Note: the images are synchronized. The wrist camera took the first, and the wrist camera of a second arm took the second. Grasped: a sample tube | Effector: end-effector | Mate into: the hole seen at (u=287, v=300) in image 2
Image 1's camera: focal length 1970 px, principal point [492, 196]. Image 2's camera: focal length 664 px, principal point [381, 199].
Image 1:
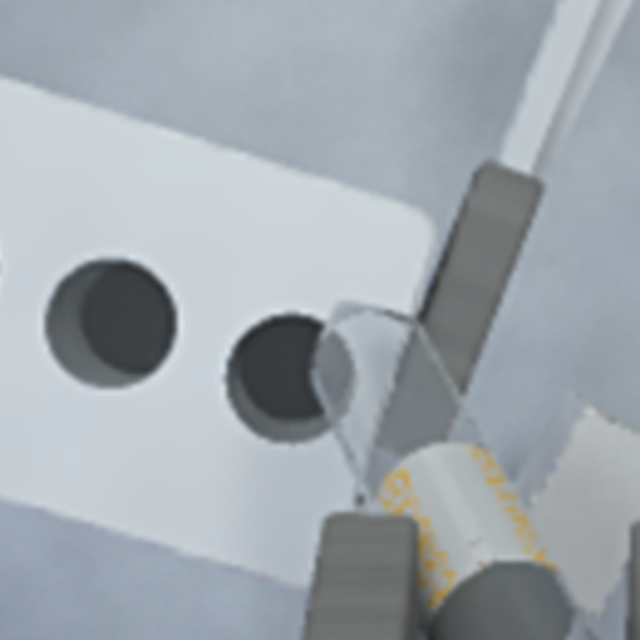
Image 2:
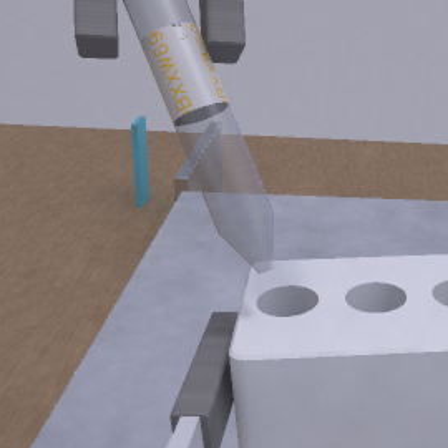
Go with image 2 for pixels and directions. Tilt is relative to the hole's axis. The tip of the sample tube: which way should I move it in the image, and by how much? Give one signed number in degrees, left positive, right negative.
18°
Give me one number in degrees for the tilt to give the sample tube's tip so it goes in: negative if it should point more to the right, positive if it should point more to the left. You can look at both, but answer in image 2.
+18°
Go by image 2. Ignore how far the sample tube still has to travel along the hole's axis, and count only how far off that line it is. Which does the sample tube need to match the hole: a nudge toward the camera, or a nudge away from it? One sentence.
It needs a nudge away from the camera.
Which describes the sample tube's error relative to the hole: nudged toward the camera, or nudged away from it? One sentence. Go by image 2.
It's nudged toward the camera.
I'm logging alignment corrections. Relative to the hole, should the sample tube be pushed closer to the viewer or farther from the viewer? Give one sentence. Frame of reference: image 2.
It should be pushed farther from the viewer.
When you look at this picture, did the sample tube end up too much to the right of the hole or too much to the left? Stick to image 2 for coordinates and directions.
left
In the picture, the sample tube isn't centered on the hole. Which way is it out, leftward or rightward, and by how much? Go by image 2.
Leftward, 4.5 mm
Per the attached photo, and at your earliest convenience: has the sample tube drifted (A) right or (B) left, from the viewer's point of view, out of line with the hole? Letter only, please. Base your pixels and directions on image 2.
B
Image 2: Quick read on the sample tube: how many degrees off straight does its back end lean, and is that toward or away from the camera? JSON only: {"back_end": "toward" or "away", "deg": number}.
{"back_end": "away", "deg": 25}
